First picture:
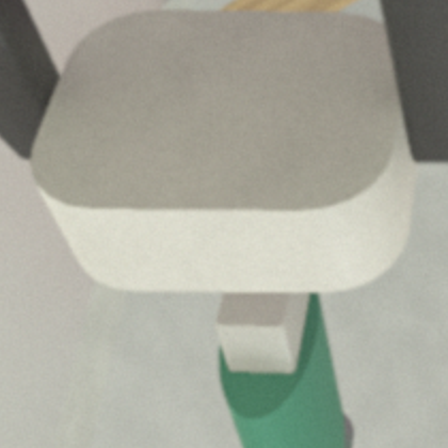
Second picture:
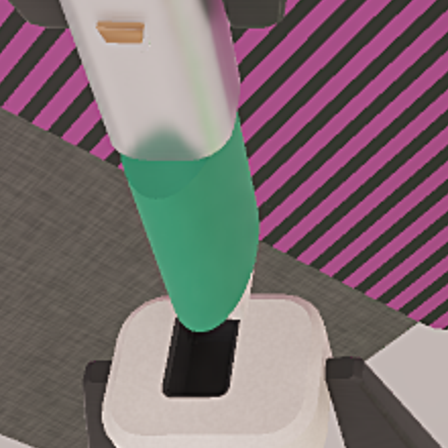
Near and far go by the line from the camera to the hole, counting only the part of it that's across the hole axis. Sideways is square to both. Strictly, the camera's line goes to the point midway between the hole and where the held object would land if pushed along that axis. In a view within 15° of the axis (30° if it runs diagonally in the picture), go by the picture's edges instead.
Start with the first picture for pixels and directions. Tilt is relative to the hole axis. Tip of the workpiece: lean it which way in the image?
Left
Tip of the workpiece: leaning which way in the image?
Right
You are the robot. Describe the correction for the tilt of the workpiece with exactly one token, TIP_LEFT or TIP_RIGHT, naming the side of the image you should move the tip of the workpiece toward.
TIP_LEFT
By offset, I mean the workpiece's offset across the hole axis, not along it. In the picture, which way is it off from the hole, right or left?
left
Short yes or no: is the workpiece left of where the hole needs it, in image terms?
Yes
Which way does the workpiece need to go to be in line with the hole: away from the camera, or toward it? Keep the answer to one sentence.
It needs to go toward the camera.
